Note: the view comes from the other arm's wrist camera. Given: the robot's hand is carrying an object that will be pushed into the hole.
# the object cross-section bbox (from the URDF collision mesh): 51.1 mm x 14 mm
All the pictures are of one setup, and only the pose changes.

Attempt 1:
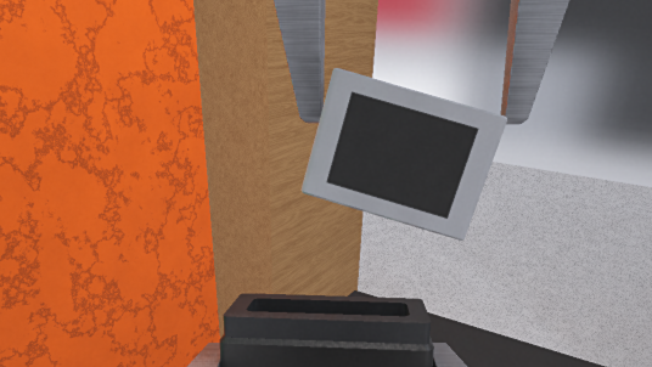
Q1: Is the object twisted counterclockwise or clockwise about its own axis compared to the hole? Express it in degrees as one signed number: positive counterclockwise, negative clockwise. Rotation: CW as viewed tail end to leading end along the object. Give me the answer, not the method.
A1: -3
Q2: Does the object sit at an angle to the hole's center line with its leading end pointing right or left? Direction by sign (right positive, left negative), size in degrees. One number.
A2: -15
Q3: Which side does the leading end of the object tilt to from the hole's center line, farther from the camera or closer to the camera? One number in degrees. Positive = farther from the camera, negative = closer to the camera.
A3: -1
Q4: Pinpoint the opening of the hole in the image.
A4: (328, 306)
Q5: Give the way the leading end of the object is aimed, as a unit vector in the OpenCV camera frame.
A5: [-0.27, 0.93, 0.26]

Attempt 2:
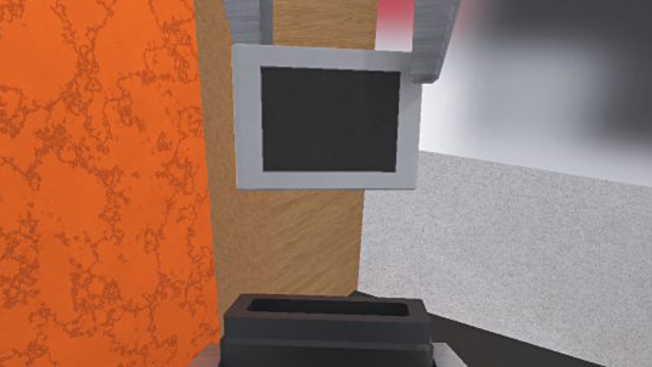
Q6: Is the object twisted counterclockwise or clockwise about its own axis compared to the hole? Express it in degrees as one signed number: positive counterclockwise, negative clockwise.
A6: 14
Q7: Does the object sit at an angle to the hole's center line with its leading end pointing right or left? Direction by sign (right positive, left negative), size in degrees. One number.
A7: 0
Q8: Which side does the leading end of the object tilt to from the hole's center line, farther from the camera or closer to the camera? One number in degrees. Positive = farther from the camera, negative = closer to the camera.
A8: 0
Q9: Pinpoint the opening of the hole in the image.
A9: (328, 306)
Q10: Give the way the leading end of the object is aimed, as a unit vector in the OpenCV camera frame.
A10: [-0.01, 0.96, 0.28]

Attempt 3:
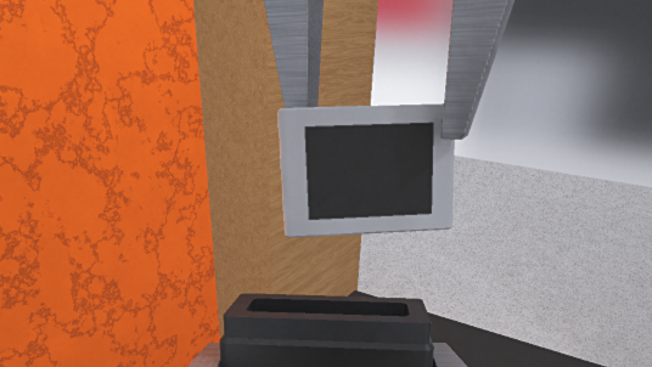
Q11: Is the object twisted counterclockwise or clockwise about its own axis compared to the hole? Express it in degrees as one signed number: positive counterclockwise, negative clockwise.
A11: 10
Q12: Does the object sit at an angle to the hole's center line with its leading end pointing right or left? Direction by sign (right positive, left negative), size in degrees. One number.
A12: 3
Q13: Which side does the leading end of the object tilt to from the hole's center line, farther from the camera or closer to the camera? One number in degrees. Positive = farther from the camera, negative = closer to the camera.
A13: 0
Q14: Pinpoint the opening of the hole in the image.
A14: (328, 306)
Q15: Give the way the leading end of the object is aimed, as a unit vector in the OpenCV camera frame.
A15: [0.04, 0.96, 0.28]

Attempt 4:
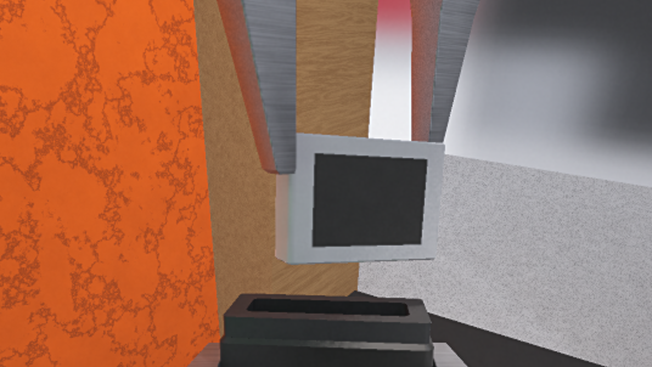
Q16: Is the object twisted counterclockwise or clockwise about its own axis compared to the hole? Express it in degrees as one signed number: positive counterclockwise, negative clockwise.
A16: 27
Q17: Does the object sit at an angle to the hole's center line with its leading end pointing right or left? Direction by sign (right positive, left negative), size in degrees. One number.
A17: -1
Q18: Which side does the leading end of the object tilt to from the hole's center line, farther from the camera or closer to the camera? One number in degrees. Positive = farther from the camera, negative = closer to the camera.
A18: -3
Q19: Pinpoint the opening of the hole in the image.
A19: (328, 306)
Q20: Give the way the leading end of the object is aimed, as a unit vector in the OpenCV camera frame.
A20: [-0.03, 0.97, 0.23]

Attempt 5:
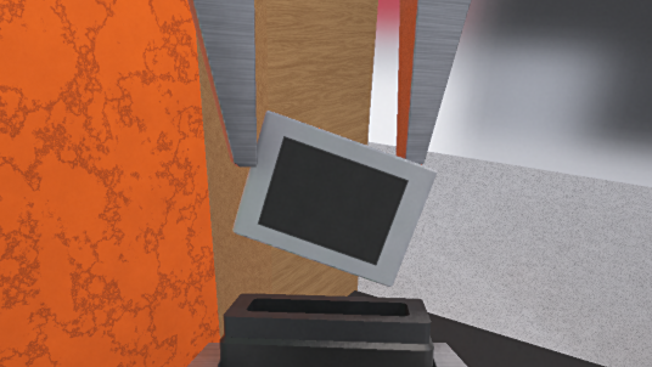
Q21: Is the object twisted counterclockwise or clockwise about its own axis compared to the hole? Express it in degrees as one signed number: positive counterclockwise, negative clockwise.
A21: 0
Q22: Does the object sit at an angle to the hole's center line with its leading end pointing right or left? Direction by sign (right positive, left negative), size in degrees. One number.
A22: -18
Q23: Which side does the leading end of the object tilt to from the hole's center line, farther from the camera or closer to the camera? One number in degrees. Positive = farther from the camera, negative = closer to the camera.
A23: 2
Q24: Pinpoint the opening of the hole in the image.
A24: (328, 306)
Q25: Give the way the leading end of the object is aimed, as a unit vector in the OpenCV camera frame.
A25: [-0.32, 0.90, 0.29]

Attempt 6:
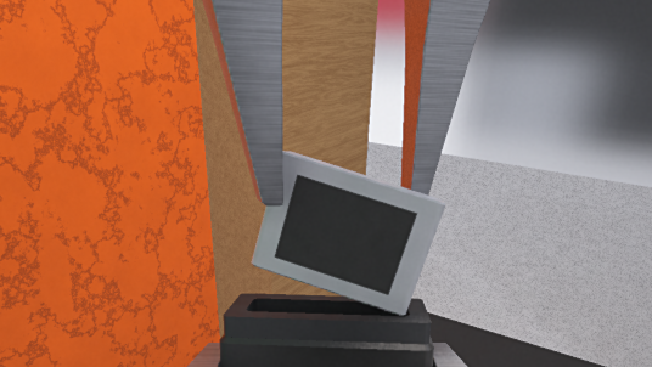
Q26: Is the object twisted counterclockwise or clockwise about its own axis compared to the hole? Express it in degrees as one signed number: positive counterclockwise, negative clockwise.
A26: -5
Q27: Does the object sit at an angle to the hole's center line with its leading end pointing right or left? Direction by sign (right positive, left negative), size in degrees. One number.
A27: -16
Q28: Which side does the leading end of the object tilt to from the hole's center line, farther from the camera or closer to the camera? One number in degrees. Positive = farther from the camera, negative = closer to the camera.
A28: 1
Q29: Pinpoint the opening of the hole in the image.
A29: (328, 306)
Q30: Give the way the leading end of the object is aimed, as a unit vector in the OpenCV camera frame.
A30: [-0.29, 0.91, 0.29]

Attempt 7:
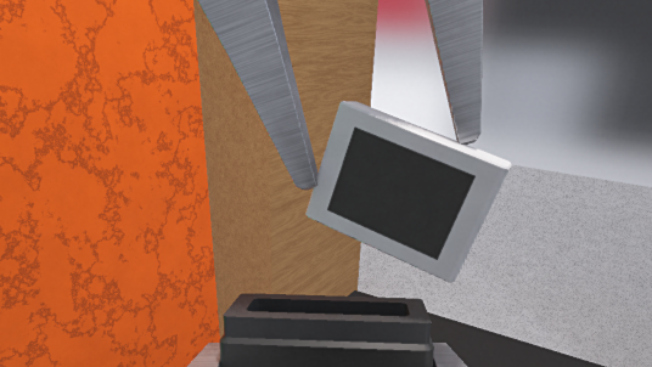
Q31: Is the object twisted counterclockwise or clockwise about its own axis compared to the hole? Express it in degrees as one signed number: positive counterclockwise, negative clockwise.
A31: -18
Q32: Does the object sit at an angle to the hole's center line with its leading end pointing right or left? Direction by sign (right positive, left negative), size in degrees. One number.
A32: -18
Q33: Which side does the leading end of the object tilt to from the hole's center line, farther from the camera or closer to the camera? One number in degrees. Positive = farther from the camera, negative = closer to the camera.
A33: 11
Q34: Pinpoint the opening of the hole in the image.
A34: (328, 306)
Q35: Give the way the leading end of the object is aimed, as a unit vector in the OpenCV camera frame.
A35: [-0.30, 0.84, 0.45]

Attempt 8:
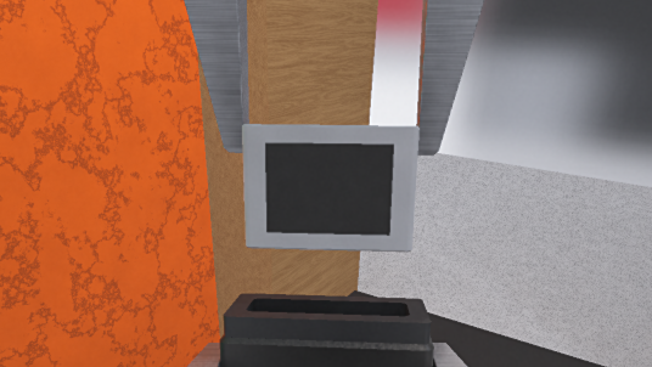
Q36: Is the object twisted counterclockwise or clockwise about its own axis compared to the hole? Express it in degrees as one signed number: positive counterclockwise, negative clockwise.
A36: 0
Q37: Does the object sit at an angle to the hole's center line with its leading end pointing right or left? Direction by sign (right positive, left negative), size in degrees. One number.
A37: 0
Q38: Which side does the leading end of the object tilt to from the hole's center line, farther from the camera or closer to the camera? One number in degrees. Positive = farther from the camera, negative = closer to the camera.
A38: 0
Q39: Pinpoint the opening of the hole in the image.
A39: (328, 306)
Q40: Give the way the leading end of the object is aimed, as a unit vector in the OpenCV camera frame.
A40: [-0.01, 0.96, 0.28]
